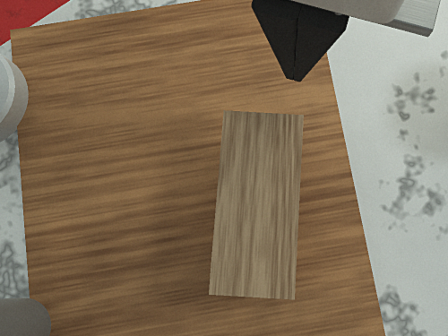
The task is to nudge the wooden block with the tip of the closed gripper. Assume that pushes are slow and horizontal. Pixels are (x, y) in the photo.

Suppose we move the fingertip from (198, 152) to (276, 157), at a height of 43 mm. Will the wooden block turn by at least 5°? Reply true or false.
true
